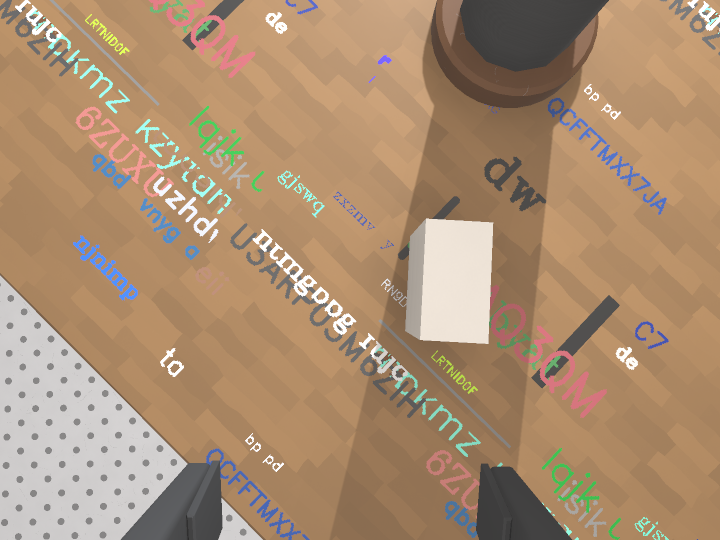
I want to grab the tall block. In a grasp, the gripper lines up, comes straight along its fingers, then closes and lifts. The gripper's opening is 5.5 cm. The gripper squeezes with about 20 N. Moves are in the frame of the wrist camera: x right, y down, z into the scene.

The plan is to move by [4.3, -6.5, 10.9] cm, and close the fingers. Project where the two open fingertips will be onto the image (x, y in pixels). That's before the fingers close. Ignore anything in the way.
[390, 230] and [517, 232]

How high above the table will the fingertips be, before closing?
6.8 cm

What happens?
The fingers miss it, and close on air.

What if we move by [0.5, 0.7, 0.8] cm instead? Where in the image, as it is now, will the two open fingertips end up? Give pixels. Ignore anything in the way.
[253, 510] and [491, 512]

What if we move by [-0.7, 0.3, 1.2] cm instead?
[207, 484] and [438, 486]

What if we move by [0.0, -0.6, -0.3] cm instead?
[217, 470] and [481, 473]

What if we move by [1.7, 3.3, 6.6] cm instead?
[322, 503] and [480, 505]

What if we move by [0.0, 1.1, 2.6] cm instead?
[249, 491] and [454, 493]
